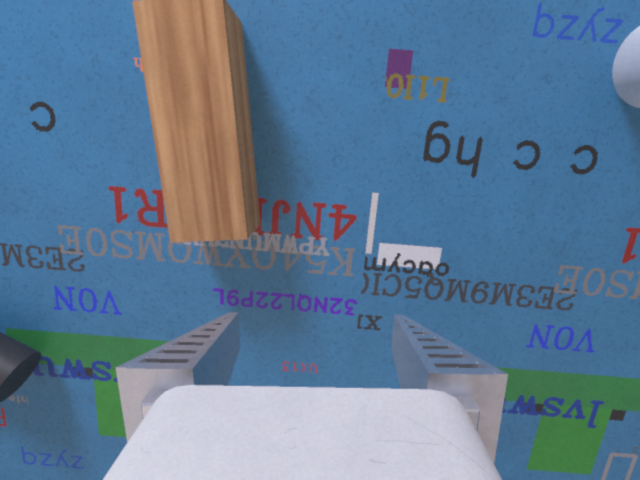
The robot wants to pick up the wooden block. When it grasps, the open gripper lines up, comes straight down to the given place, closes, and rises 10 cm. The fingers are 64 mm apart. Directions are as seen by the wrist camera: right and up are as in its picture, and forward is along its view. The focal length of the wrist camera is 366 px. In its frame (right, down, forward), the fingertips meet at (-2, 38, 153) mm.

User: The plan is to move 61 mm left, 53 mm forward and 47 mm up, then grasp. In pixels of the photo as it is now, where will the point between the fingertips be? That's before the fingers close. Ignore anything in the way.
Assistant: (207, 224)

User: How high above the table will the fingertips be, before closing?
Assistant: 24 mm

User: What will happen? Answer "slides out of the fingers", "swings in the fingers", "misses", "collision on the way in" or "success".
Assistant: success

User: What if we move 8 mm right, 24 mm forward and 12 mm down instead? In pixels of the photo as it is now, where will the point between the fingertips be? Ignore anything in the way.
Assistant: (332, 344)

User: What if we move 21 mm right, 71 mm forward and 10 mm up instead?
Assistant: (351, 285)

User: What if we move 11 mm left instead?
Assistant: (288, 331)

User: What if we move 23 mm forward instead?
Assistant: (316, 319)
